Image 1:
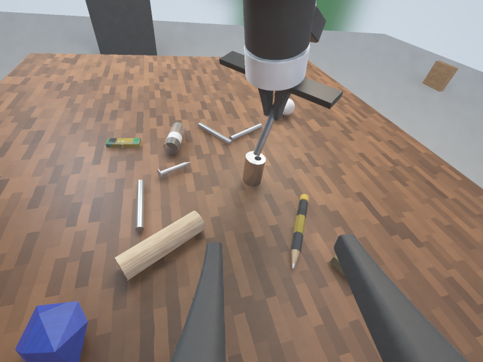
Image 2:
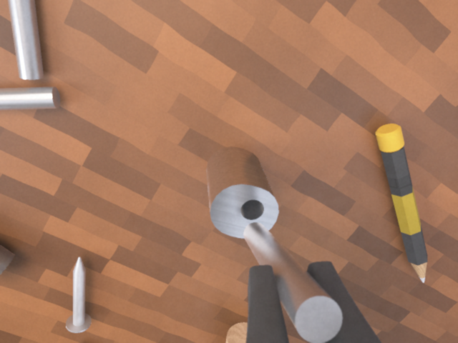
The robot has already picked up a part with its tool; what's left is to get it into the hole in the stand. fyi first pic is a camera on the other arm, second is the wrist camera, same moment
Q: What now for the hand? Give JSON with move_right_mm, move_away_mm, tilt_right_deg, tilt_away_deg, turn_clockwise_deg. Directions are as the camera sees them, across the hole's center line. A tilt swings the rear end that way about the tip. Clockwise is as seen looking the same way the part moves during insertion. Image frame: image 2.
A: {"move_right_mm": 1.4, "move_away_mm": -4.9, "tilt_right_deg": -6, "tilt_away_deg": 22, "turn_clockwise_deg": 0}
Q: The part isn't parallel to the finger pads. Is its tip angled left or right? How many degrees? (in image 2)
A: 0 degrees
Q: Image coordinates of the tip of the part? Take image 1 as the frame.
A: (256, 154)
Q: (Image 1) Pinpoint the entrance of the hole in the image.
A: (257, 158)
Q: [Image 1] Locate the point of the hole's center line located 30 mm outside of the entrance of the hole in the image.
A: (261, 138)
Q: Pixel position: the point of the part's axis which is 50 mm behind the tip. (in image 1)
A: (272, 114)
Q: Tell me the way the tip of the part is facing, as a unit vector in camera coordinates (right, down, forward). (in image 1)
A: [-0.34, 0.85, 0.41]
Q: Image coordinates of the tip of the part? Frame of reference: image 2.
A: (255, 233)
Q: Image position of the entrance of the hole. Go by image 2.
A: (252, 209)
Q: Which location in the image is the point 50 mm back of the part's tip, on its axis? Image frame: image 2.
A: (289, 280)
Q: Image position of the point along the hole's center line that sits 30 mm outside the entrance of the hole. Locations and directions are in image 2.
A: (267, 259)
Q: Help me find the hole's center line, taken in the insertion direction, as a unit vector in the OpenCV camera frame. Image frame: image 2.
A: [-0.09, -0.43, 0.90]
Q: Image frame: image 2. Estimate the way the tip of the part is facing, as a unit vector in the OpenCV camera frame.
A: [-0.09, -0.06, 0.99]
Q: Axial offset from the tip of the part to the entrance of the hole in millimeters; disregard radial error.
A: 8.5 mm
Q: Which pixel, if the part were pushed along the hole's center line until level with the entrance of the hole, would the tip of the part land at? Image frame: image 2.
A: (251, 221)
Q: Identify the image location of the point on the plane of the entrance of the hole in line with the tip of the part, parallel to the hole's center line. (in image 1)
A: (255, 160)
